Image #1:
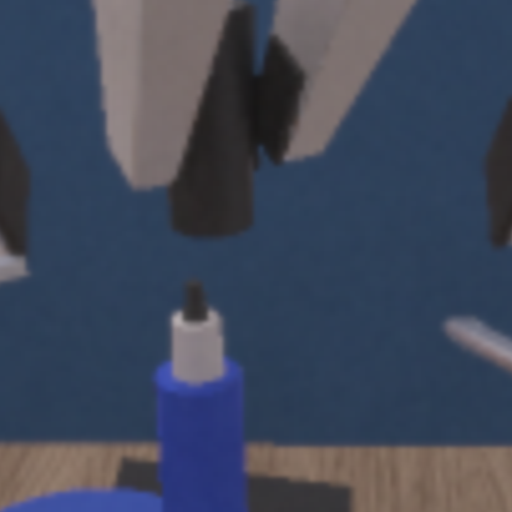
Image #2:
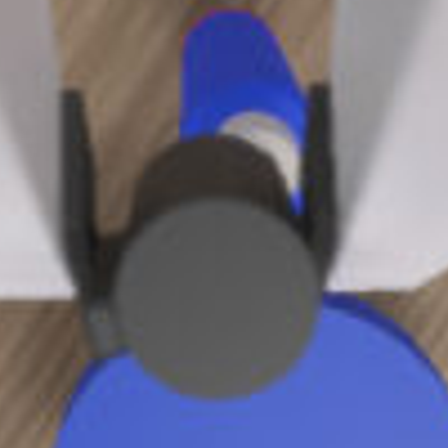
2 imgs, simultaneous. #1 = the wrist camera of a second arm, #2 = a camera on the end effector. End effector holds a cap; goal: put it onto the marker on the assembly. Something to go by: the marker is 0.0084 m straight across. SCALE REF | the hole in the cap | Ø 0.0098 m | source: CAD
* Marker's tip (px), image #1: (194, 282)
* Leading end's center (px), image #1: (212, 224)
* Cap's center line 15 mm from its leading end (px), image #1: (208, 132)
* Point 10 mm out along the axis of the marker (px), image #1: (191, 222)
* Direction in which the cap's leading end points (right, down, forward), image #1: [0.03, 0.96, 0.29]
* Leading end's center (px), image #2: (212, 212)
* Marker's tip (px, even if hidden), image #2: (258, 182)
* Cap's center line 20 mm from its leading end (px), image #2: (214, 257)
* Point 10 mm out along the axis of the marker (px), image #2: (263, 200)
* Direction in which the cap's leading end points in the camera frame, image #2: [0.01, -0.12, 0.99]
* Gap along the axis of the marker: 8.6 mm
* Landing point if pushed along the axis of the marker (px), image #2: (211, 196)
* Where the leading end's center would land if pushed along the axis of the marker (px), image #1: (214, 274)
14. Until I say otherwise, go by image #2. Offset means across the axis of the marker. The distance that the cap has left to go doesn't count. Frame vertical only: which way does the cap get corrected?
Toward the top
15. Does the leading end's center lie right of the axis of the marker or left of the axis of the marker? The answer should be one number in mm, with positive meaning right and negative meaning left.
-4.1
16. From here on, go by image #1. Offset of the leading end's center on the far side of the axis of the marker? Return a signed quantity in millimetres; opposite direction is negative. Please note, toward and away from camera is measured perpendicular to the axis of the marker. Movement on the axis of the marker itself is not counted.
2.8
